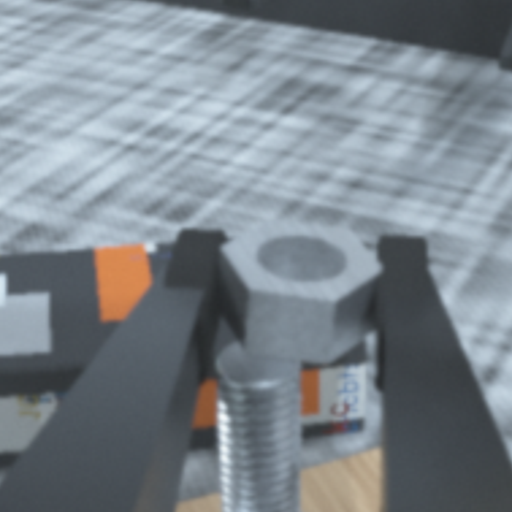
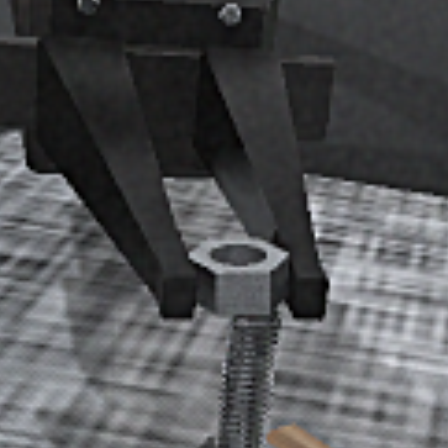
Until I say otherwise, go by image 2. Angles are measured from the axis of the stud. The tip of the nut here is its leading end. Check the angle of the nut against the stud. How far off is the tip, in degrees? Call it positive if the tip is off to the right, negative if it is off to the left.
+4°
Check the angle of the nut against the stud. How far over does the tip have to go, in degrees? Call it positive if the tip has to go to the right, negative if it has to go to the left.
-4°
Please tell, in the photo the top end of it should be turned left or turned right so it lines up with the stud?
right
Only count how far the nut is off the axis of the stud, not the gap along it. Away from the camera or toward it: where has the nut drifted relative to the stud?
Toward it
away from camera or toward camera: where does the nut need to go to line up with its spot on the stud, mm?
away from camera, 3.5 mm
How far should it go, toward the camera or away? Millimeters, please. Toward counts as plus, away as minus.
-3.5 mm
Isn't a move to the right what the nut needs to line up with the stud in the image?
Yes
